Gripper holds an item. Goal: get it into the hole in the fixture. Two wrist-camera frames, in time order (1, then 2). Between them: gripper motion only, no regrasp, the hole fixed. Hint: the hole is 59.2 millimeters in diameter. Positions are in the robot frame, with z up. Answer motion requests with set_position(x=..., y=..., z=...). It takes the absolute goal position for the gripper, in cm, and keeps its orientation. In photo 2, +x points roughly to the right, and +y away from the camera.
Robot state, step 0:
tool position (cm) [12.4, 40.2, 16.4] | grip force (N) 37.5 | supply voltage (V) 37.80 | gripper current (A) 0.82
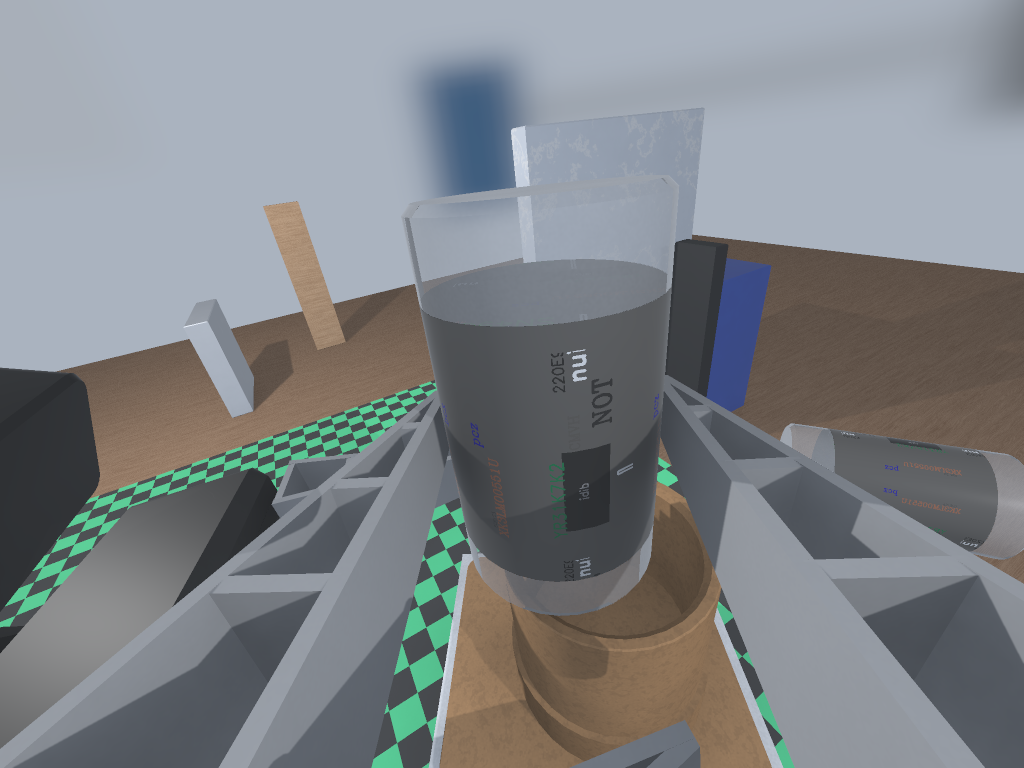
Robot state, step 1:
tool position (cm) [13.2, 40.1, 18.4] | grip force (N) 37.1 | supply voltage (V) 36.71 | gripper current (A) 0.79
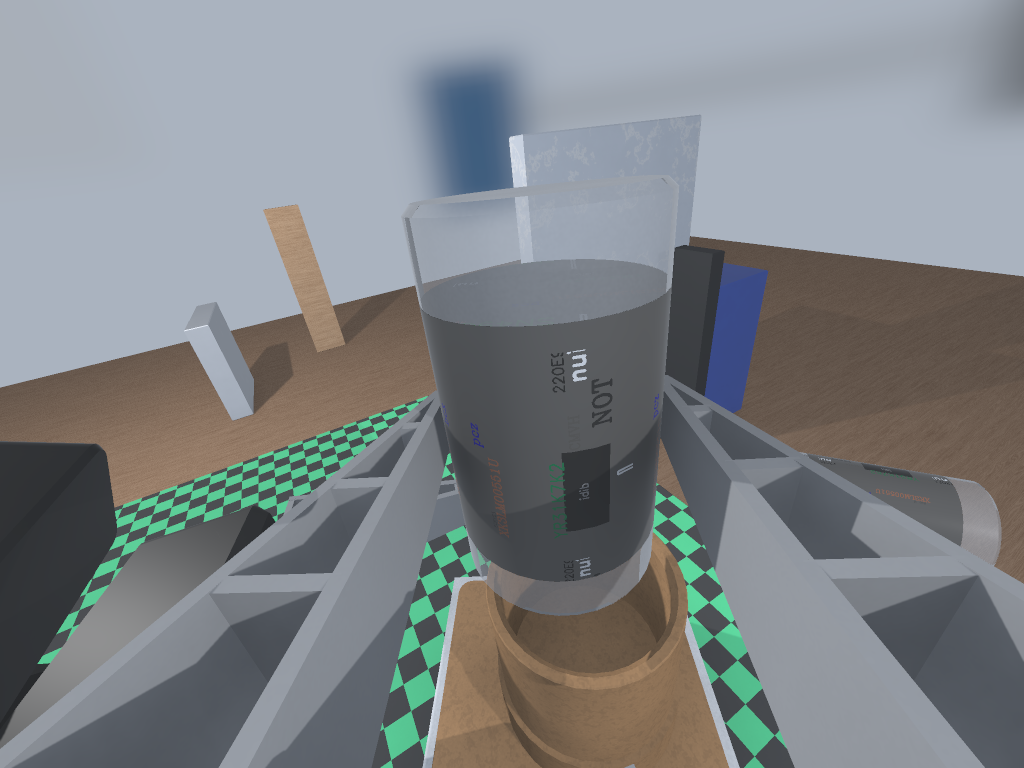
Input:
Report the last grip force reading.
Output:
37.1 N
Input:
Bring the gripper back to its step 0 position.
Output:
set_position(x=12.4, y=40.2, z=16.4)
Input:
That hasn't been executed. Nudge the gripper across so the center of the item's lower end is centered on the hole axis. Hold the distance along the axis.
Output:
set_position(x=13.9, y=40.1, z=18.4)
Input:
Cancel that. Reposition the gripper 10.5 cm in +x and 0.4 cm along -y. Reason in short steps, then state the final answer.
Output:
Now at [13.2, 40.1, 18.4]
Move by [10.5, -0.4, 0.0]
x: 13.2 + 10.5 = 23.7
y: 40.1 - 0.4 = 39.7
z: 18.4 + 0.0 = 18.4
Final answer: set_position(x=23.7, y=39.7, z=18.4)
